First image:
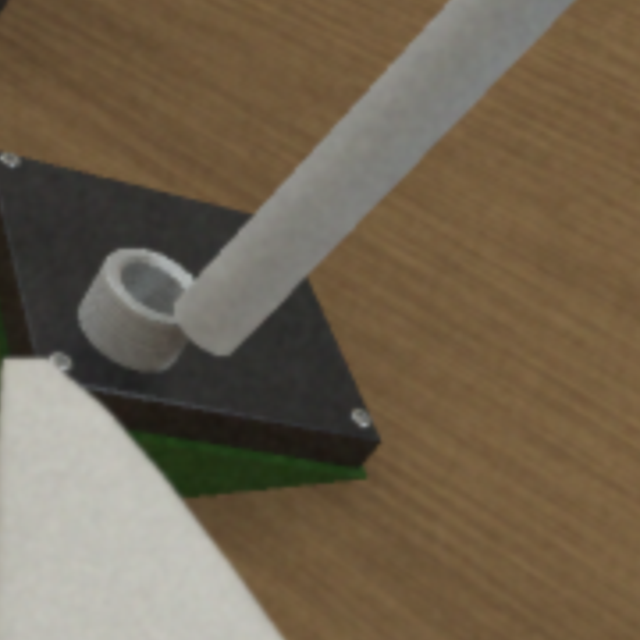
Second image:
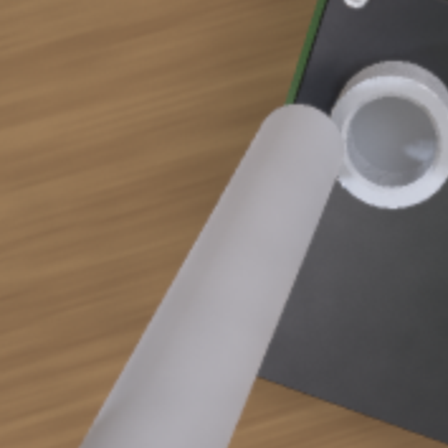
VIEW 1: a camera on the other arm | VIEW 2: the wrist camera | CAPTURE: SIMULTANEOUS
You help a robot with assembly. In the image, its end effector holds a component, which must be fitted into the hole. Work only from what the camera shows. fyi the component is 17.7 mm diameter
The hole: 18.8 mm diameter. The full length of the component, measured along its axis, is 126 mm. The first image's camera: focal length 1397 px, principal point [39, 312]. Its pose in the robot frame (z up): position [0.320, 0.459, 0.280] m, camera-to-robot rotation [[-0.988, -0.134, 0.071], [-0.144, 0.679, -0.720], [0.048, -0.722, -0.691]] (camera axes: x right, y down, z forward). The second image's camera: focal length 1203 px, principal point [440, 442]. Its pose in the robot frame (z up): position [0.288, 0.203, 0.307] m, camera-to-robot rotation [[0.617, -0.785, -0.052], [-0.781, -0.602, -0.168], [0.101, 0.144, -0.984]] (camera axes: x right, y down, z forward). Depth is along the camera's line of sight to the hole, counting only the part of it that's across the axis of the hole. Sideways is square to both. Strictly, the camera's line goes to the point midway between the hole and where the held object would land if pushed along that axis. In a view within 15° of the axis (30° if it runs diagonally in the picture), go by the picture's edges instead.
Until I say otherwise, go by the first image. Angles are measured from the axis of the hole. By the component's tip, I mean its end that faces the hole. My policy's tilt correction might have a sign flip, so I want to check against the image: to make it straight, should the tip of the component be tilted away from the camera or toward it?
The tip should be tilted away from the camera.
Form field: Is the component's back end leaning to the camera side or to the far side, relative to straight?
The back end leans 5° to the far side.
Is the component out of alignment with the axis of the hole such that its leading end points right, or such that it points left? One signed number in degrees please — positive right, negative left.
-9
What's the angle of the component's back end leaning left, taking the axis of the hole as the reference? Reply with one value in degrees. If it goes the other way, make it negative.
-9
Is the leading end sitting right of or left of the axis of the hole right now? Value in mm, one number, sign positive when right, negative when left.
+14.7
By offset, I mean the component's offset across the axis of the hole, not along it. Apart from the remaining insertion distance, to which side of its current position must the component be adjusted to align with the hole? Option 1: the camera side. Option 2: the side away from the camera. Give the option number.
2
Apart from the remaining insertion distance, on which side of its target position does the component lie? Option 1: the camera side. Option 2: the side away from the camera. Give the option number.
1
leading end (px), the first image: [203, 326]
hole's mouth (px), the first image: [157, 285]
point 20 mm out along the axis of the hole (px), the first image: [195, 224]
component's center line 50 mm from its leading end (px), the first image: [345, 176]
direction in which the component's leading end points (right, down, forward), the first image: [-0.55, 0.65, 0.52]
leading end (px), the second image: [301, 146]
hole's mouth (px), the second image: [391, 144]
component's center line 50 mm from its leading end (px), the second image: [244, 265]
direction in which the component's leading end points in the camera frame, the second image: [0.10, -0.60, 0.79]
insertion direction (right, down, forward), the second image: [0.03, -0.47, 0.88]
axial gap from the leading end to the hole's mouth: 4.1 mm
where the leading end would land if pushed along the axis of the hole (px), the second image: [303, 141]
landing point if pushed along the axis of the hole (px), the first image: [195, 338]
